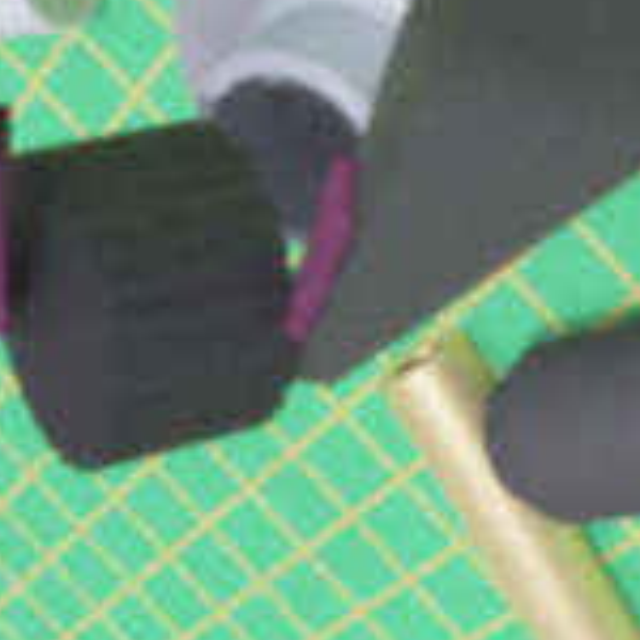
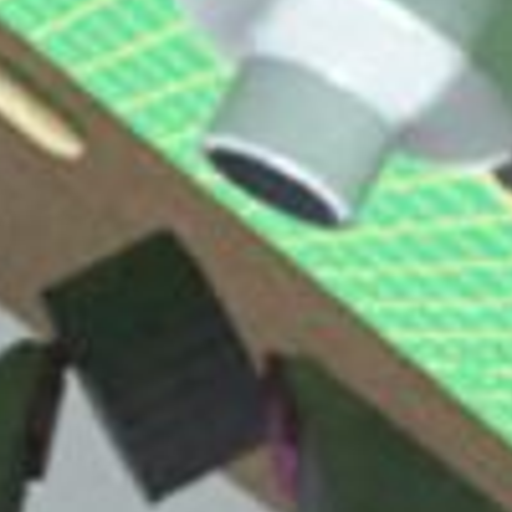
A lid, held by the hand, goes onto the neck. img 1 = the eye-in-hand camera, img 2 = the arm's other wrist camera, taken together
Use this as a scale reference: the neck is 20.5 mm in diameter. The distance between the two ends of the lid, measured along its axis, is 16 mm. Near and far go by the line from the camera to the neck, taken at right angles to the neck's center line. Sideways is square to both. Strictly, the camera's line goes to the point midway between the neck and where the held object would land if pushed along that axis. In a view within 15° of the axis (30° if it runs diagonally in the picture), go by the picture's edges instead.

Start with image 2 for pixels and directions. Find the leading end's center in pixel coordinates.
(218,333)
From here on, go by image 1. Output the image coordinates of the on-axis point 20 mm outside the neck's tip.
(178,272)
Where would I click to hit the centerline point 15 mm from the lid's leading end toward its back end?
(54,312)
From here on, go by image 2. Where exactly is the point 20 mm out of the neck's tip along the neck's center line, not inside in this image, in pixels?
(187,341)
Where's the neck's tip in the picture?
(273,187)
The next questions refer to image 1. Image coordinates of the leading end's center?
(219,274)
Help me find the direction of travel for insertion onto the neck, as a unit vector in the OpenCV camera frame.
[0.58, -0.59, 0.57]
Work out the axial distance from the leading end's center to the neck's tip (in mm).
17.5 mm
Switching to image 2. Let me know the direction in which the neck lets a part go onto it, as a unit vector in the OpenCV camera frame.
[0.48, -0.85, 0.20]
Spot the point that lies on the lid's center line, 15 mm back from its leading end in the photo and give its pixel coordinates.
(98,396)
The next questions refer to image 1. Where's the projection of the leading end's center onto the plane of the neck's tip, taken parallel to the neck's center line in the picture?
(313,171)
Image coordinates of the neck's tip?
(290,154)
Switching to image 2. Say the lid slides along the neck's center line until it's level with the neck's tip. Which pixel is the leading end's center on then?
(292,199)
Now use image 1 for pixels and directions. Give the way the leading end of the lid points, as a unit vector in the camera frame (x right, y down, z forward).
[0.93, -0.23, 0.30]
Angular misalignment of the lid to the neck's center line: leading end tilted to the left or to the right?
right
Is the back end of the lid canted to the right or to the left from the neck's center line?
left
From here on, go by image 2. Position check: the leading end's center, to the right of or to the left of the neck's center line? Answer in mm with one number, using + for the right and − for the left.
2.6
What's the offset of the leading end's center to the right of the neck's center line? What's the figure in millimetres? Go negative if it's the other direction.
2.6
